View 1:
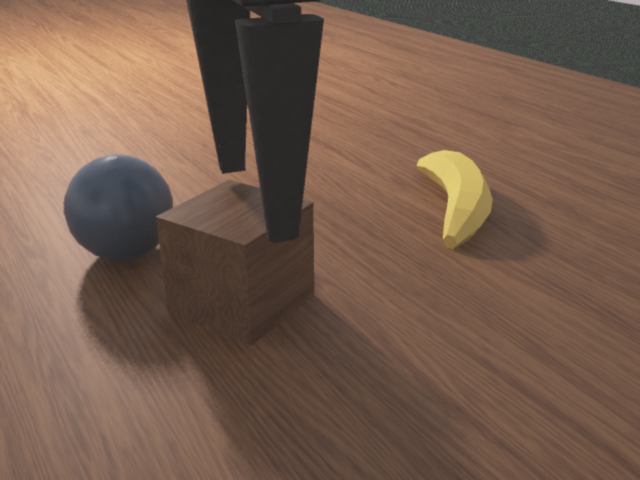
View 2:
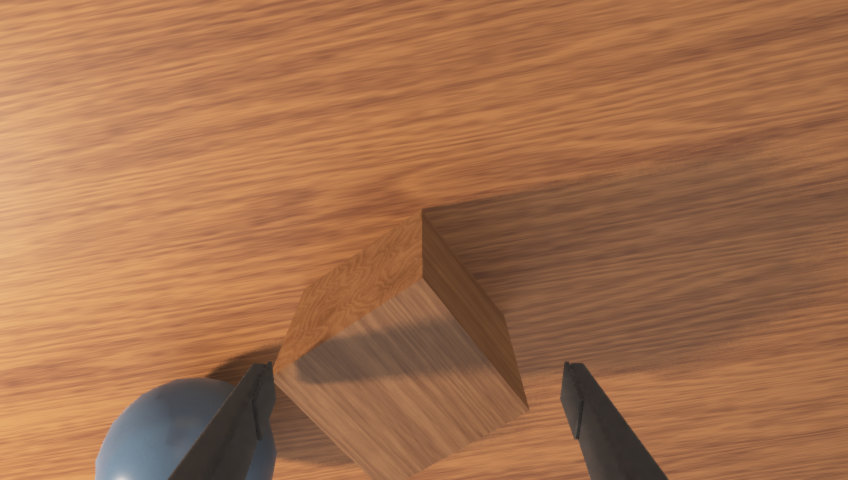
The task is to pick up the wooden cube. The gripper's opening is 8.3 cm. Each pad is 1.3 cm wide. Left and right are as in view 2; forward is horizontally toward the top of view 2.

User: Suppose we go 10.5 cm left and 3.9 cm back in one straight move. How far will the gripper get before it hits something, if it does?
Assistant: All the way
